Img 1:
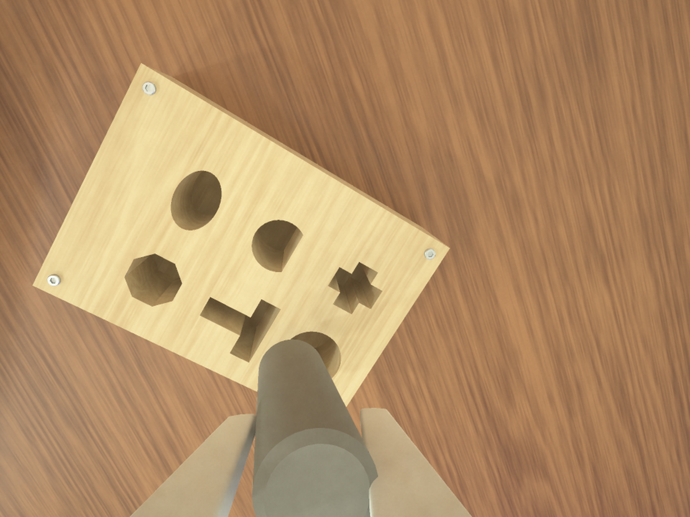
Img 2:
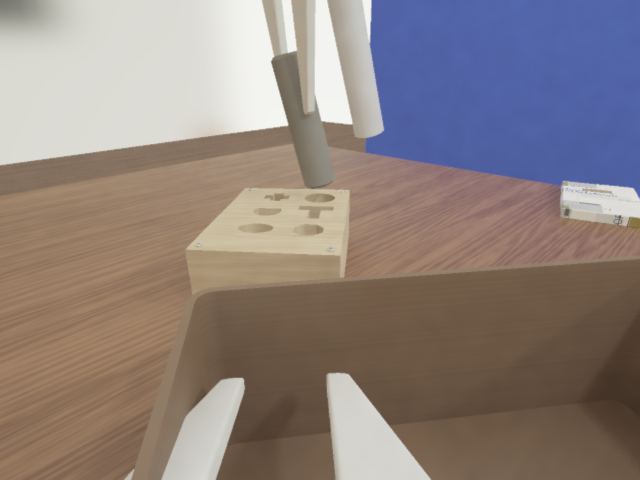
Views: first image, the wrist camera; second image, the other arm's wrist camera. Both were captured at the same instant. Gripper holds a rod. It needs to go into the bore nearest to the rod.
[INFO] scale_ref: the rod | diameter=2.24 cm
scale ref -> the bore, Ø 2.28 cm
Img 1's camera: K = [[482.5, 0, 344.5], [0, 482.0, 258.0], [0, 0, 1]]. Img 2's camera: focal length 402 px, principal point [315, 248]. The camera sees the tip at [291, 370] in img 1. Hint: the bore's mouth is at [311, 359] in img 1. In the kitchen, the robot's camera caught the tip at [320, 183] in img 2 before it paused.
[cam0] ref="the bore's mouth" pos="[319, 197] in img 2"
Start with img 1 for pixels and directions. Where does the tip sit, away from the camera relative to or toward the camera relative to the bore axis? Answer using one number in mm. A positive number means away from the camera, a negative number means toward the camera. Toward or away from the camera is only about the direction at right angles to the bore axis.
-2.5
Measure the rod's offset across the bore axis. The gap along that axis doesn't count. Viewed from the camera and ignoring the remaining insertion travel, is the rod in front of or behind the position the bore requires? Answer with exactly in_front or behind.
in_front
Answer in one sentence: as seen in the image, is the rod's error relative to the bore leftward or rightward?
Its error is leftward.
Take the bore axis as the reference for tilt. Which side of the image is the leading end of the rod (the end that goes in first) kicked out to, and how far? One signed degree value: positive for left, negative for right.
4.0°
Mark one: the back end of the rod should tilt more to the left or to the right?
left
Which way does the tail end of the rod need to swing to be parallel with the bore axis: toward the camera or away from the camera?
Away
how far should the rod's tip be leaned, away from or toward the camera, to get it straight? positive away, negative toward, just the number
-13.0°
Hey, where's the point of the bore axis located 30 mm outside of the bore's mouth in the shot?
[313, 402]
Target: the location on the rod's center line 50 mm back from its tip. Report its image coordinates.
[302, 421]
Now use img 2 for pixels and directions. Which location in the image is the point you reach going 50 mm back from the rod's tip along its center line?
[302, 112]
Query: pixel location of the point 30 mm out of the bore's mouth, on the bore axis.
[319, 157]
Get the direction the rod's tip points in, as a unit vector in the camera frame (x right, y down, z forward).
[0.25, 0.87, 0.43]
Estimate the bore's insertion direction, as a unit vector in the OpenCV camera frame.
[0.01, 0.91, 0.41]
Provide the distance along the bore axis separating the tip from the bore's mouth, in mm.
12.8 mm
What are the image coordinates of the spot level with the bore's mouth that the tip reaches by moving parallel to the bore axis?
[320, 201]
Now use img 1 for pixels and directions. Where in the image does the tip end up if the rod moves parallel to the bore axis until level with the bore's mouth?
[291, 354]
